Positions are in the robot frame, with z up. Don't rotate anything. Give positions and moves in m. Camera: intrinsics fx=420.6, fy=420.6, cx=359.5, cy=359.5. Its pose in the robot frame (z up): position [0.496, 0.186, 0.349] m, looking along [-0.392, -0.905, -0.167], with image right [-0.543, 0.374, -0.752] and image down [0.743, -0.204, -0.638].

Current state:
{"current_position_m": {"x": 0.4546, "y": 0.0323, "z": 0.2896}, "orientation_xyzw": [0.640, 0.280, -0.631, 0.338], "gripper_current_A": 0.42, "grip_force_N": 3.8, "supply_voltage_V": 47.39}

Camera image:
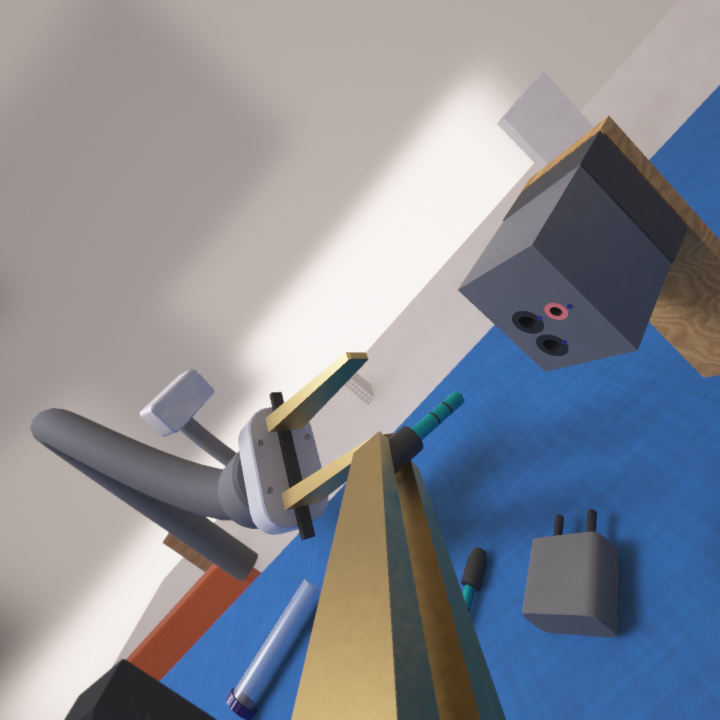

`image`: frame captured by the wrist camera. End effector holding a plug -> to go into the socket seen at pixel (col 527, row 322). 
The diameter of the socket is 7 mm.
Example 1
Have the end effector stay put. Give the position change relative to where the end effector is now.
{"x": 0.0000, "y": 0.0000, "z": 0.0000}

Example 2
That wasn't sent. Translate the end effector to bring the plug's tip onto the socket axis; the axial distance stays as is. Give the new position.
{"x": 0.4546, "y": 0.0597, "z": 0.2934}
